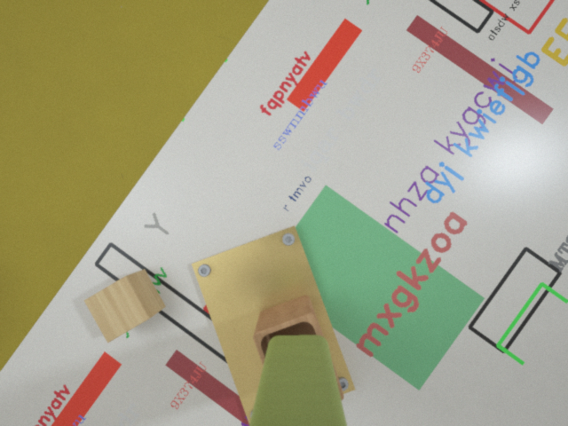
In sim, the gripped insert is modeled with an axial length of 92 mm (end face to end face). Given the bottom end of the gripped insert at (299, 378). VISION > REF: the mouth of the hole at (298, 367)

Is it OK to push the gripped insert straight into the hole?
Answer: Not yet. Tilt the gripped insert's back end 2° right, pivoting on its leading end. Twist it 19° counterclockwise, as seen from its back end. Then slide it straight in.
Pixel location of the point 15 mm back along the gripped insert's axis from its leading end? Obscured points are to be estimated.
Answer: (299, 400)
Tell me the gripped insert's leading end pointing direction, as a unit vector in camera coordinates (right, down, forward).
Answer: [0.06, 0.02, 1.00]
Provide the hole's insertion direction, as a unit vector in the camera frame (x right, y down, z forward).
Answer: [0.02, 0.02, 1.00]
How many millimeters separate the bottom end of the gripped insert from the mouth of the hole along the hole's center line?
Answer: 9.8 mm
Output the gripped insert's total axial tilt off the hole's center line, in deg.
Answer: 2
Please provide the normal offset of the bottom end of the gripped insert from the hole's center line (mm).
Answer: 0.1
